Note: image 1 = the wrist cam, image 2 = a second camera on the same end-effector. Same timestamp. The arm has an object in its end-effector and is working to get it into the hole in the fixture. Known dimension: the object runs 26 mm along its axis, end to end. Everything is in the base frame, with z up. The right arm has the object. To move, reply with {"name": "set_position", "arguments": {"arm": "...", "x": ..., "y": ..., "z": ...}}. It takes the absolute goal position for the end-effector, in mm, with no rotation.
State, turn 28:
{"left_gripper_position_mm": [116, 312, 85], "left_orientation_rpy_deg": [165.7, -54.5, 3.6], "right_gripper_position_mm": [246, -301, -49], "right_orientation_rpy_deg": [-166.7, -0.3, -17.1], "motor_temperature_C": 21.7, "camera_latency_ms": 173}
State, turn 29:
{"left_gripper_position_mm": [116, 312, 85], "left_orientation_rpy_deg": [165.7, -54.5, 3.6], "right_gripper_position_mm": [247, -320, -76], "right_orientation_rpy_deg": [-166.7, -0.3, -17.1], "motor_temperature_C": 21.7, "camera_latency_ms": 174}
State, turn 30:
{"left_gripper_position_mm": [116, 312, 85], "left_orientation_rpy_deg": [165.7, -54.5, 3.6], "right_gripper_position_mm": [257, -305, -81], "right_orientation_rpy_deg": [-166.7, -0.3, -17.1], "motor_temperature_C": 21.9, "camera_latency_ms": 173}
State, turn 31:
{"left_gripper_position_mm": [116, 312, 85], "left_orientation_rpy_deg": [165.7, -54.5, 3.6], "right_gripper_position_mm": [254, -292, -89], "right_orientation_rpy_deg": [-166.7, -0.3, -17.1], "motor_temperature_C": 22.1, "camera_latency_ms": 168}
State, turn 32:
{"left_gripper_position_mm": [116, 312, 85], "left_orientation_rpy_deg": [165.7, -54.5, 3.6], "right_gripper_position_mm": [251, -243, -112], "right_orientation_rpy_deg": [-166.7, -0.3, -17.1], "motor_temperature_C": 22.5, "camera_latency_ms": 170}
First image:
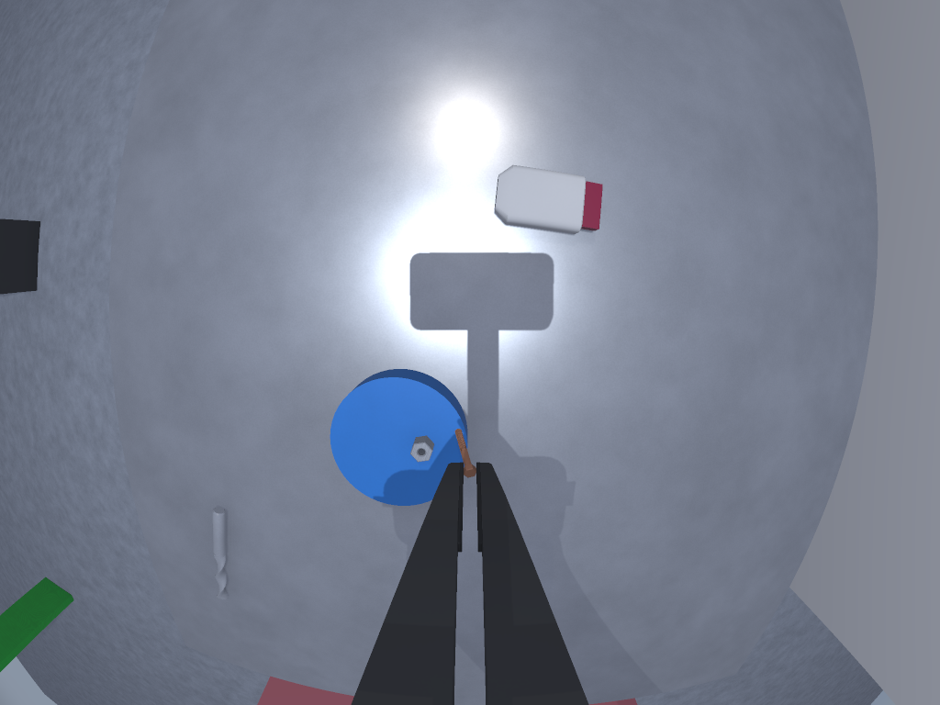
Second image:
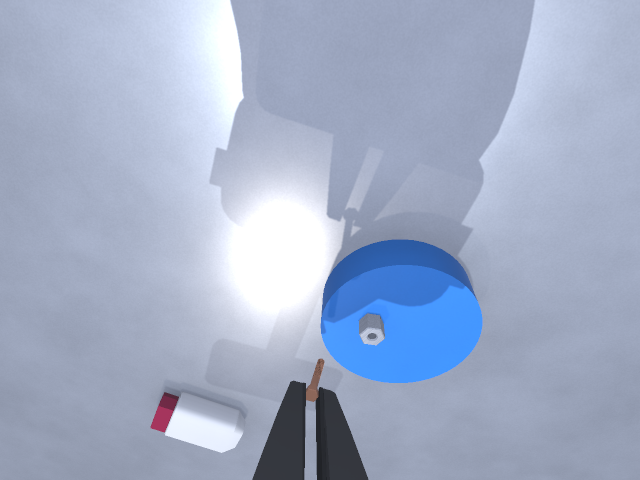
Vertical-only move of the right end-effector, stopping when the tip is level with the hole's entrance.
{"name": "set_position", "arguments": {"arm": "right", "x": 251, "y": -243, "z": -119}}
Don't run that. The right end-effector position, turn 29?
[247, -320, -76]
